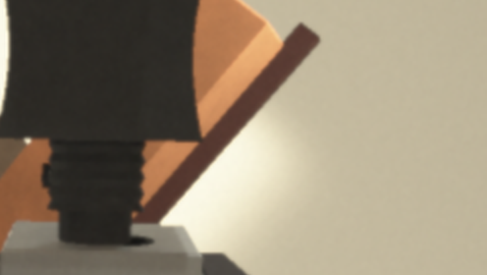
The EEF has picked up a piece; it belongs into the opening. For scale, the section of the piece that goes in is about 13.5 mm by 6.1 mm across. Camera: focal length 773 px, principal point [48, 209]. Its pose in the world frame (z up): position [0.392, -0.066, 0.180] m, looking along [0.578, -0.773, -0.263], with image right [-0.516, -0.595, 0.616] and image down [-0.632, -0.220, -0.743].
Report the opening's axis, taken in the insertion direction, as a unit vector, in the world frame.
[-0.50, -0.36, -0.79]
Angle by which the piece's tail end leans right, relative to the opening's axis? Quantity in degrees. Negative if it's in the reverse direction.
0
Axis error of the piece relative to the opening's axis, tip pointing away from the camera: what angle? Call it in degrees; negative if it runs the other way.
-1
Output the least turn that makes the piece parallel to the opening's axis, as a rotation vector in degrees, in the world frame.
[-1, -1, 1]
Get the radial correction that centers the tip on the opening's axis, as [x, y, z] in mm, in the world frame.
[-0.3, -3.3, 1.7]
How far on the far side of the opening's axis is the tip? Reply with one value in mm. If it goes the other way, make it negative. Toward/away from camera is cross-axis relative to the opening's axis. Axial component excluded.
-2
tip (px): [94, 241]
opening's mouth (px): [111, 239]
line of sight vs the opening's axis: 77°
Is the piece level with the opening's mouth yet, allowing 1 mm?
yes
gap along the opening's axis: 0 mm
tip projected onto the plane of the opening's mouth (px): [94, 242]
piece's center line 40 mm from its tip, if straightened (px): [100, 17]
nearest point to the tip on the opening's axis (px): [111, 238]
